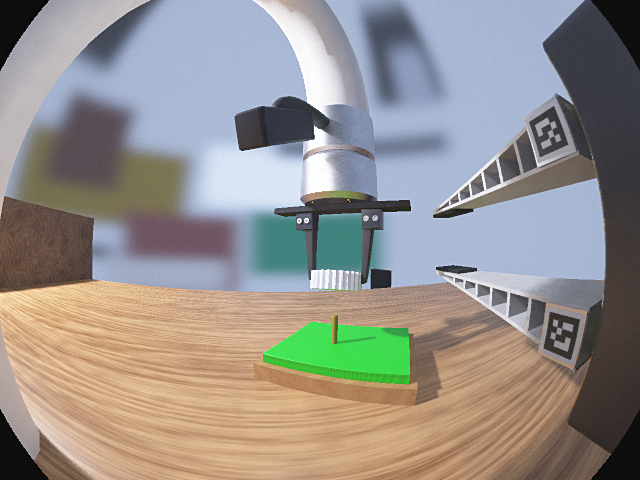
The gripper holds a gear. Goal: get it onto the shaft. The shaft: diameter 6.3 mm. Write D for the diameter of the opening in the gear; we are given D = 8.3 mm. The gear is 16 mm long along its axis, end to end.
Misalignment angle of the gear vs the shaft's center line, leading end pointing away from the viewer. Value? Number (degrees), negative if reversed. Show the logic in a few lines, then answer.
If it were straight, the gear would be seen about 81° from end-on
It's seen about 92° from end-on
Its back end leans 92 - 81 = 11° away from the viewer, so its leading end points toward the viewer
=> -11
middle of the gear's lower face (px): (335, 289)
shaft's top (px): (334, 315)
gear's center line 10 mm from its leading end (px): (336, 279)
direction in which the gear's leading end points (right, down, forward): [-0.07, 0.97, -0.24]
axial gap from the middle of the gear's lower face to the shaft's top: 23.5 mm
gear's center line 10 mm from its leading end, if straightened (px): (335, 279)
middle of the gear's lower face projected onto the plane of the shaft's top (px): (335, 314)
